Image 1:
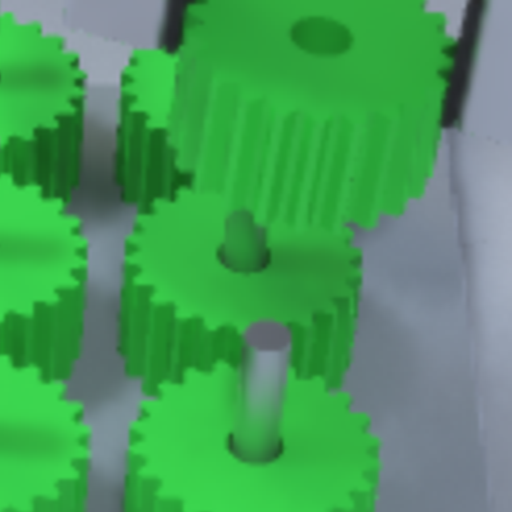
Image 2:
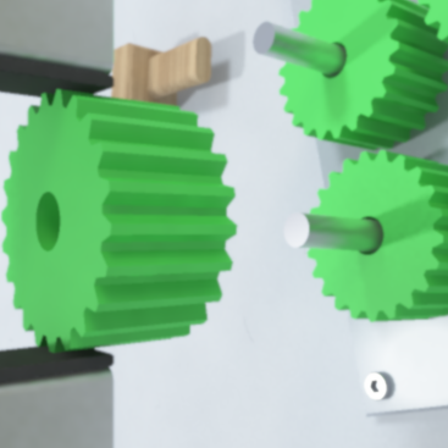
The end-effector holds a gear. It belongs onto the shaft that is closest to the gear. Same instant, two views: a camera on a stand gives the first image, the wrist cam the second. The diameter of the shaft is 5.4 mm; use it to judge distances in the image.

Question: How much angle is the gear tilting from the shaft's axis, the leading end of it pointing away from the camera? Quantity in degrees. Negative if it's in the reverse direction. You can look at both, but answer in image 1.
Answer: +0.7
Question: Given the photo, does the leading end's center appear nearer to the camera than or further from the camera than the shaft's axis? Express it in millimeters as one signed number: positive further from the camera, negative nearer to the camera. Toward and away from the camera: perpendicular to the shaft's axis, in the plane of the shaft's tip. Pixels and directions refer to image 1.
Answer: +2
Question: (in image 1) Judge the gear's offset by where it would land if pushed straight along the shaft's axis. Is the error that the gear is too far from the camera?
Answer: Yes
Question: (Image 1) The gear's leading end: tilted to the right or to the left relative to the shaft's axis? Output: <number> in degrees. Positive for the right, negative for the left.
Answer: -3.2
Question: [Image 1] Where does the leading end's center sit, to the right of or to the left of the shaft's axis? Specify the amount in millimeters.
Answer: 1 mm right
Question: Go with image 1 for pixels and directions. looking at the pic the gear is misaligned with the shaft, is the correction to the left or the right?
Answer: to the left
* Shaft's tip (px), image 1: (268, 335)
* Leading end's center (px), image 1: (300, 146)
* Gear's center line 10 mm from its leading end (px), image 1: (314, 74)
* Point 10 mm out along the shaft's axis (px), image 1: (275, 268)
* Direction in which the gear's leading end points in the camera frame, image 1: [-0.08, 0.74, 0.67]
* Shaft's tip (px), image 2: (296, 229)
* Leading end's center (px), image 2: (163, 222)
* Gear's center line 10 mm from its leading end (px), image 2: (91, 221)
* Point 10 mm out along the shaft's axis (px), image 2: (246, 225)
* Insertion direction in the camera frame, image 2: [0.78, 0.06, 0.63]
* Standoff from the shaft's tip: 26 mm
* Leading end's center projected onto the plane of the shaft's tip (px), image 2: (308, 233)
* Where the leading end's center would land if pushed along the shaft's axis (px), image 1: (279, 322)
